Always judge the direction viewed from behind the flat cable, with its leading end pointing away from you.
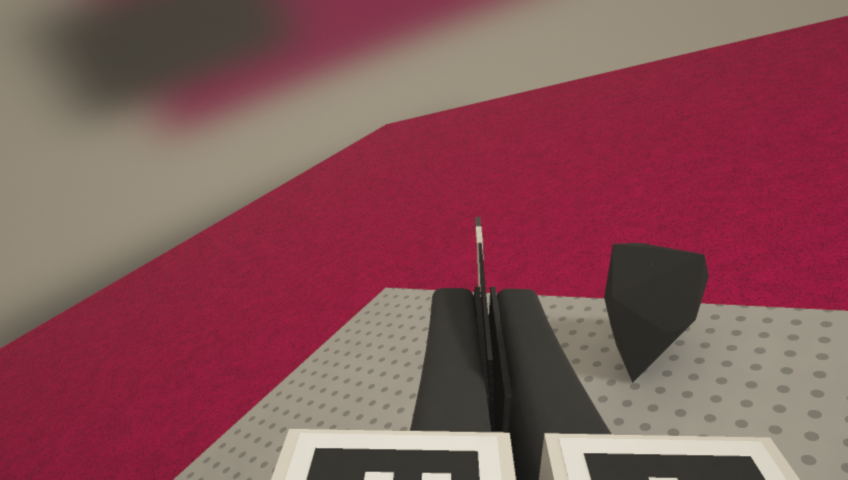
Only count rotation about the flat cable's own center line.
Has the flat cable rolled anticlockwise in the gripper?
yes
